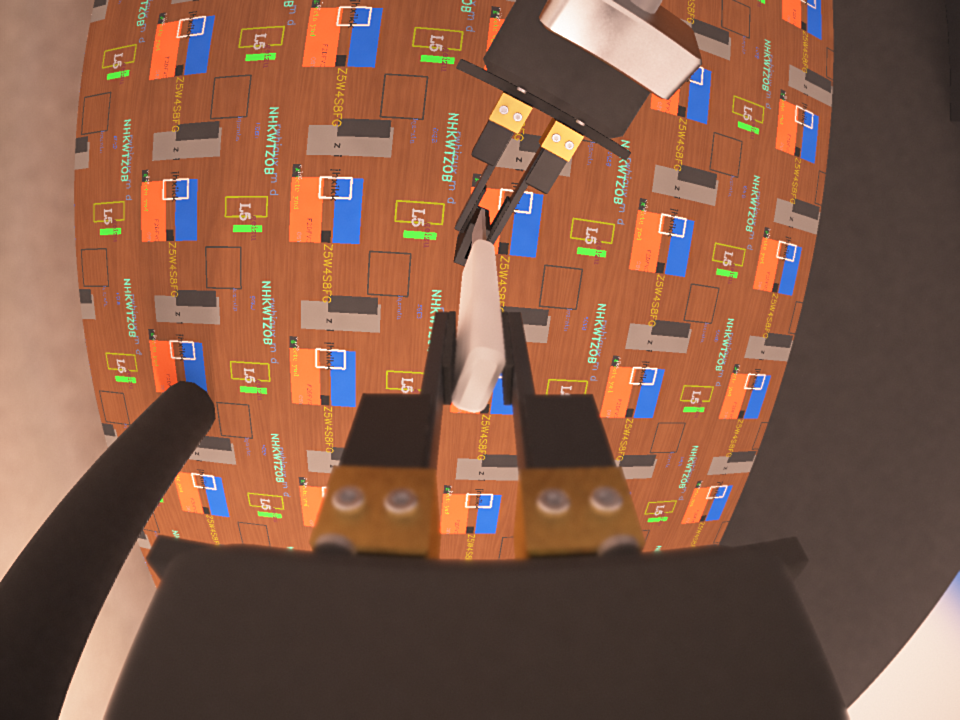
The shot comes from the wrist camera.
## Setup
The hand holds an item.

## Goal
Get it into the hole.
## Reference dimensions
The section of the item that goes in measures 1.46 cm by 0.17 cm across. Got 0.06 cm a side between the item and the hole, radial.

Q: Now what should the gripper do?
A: Roll the item 3 degrees clockwise, as seen from its back end. Move the item 3.1 mm left and 18.2 mm to the far side. Then guide it straight in.
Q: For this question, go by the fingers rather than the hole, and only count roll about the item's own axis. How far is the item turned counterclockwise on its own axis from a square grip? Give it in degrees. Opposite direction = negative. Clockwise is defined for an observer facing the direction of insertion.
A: -20
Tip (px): (478, 218)
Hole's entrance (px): (471, 246)
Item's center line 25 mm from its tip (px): (478, 230)
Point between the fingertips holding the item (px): (477, 328)
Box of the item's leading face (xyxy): [474, 208, 482, 227]
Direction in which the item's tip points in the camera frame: [0.00, -0.51, 0.86]
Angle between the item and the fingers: 0 degrees
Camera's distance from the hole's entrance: 26.7 cm
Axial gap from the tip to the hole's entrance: 5.2 mm
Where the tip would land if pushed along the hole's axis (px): (478, 215)
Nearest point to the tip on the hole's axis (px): (471, 249)
